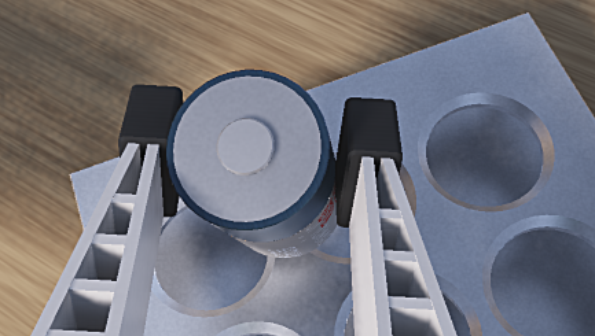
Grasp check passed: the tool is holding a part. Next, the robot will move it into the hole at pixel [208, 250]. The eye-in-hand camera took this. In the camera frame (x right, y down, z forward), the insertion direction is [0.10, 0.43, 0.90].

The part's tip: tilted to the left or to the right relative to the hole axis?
right

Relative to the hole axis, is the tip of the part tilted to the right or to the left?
right

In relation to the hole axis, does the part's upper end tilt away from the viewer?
no

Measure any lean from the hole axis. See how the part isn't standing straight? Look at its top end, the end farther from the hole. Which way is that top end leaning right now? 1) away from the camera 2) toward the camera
2

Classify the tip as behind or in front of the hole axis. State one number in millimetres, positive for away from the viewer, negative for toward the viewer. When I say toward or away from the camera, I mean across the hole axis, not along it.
2

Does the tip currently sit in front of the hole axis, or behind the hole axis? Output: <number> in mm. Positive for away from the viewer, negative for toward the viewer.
2
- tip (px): (284, 198)
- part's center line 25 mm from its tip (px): (268, 177)
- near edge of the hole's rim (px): (226, 303)
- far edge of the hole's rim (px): (191, 200)
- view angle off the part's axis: 12 degrees

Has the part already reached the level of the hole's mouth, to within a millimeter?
no
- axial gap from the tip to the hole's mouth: 7 mm
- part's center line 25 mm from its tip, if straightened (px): (272, 148)
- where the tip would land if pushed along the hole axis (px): (287, 210)
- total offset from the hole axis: 20 mm
